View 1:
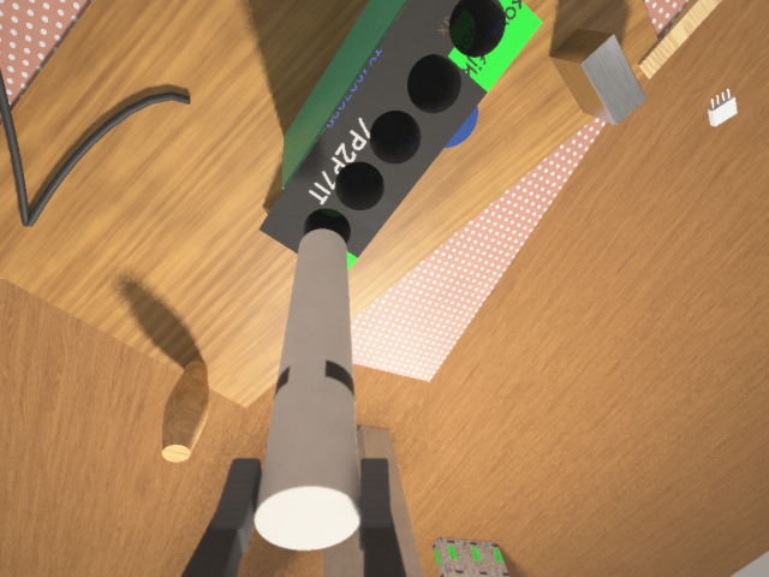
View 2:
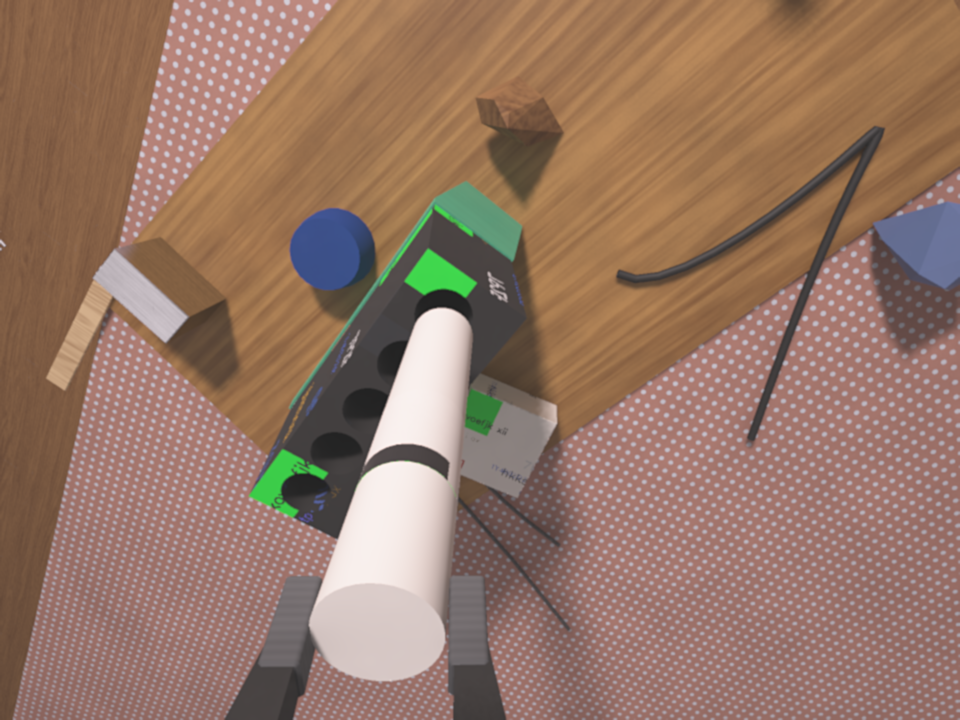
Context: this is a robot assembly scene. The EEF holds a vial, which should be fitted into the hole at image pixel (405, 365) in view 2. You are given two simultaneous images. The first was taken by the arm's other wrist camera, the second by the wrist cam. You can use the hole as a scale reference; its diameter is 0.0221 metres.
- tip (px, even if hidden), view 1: (323, 250)
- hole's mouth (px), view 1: (359, 186)
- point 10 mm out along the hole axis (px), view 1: (359, 192)
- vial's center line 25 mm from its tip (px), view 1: (321, 278)
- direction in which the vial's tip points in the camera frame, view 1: [-0.09, -0.51, 0.86]
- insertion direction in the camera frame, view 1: [-0.04, -0.46, 0.89]
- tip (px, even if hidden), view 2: (443, 335)
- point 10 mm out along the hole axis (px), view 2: (403, 378)
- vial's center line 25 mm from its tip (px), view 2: (436, 365)
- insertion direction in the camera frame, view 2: [-0.04, -0.46, 0.89]
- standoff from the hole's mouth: 20.0 mm
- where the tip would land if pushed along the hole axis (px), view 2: (444, 313)
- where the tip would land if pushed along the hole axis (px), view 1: (326, 233)

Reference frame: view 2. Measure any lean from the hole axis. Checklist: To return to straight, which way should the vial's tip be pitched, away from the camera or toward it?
The tip should be pitched 2.8° toward the camera.

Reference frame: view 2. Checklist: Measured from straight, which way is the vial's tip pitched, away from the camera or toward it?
The tip is pitched 2.8° away from the camera.

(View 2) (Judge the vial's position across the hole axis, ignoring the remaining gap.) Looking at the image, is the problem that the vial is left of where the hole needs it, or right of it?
It's right of it.

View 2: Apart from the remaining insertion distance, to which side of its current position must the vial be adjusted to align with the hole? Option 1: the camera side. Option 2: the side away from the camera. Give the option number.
2

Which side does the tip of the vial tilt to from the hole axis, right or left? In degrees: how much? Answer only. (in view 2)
3.8° right

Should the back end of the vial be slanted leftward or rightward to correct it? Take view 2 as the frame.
It should be slanted rightward.
